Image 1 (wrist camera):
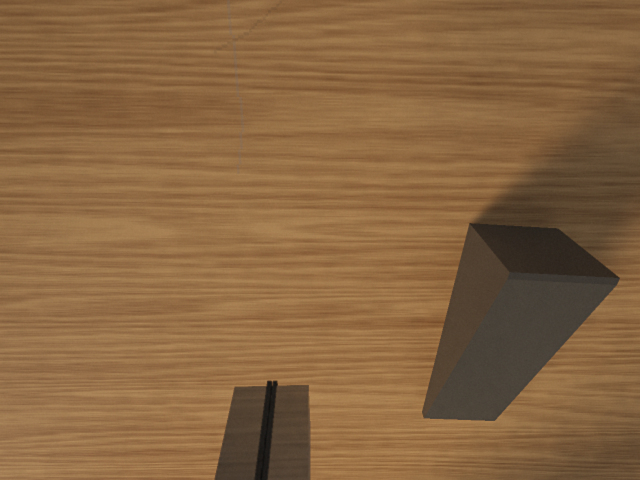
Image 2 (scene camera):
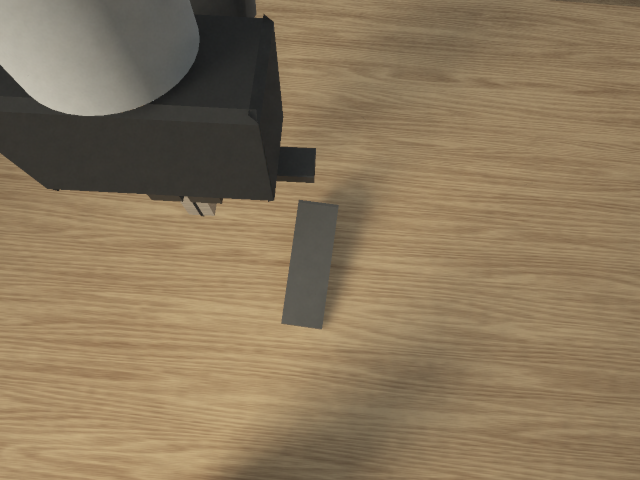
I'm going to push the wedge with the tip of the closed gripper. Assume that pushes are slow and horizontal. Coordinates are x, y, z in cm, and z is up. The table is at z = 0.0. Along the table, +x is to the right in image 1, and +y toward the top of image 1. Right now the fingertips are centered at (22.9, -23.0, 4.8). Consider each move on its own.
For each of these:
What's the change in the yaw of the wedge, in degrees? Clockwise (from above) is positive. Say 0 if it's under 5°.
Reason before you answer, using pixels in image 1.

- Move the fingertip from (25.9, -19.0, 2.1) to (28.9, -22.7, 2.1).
Center of mass: (501, 323)
Path: (401, 184) to (501, 310)
Looking along the push, its line passes 0.3 cm left of the center of mass.
The fingertip meets that side 46° from head-on, so it slides along it, and the force ends up left of the center of mass.
That turns it clockwise.
Answer: 15

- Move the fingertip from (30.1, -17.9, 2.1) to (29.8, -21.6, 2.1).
Center of mass: (501, 323)
Path: (595, 135) to (544, 277)
The line of the push goes through the center of mass.
That leaves almost no lever to turn it.
Answer: 0
